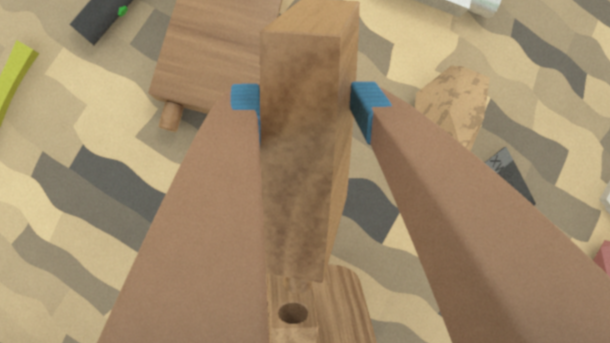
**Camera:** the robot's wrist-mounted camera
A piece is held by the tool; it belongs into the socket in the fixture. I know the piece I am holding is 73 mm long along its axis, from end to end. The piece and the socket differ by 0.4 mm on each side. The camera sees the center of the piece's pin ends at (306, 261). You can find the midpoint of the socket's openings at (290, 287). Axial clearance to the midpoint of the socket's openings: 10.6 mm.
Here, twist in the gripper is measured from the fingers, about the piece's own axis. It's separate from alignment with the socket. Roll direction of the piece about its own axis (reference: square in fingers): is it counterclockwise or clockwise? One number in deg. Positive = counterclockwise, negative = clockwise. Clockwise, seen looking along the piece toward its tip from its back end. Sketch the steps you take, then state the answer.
Across its tip, its midline runs from (293, 259) to (318, 263)
Square in the fingers, that would run from (293, 262) to (319, 261)
So it's rolled about 18° clockwise
Answer: -18
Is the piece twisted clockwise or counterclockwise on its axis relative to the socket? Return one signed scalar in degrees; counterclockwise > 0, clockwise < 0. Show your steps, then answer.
Across its tip, its midline runs from (293, 259) to (318, 263)
Matched to the socket, that would run from (293, 262) to (319, 261)
So it's rolled about 18° clockwise
Answer: -18
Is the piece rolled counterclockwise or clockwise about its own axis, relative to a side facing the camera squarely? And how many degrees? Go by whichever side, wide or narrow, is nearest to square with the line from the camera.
clockwise, 10°
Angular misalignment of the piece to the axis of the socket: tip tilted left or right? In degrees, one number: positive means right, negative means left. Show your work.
Tip at (306, 261)
50 mm back along its center line: (315, 105)
If it were straight, that would be at (314, 105)
The difference has a component of 0.8 px right
At about 4.02 px/mm, that's 0.8 / 4.02 = 0.2 mm
Its back end leans asin(0.2 / 50) = 0° that way
Answer: 0
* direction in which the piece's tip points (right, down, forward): [0.03, 0.94, 0.33]
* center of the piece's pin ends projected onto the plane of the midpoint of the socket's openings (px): (304, 287)
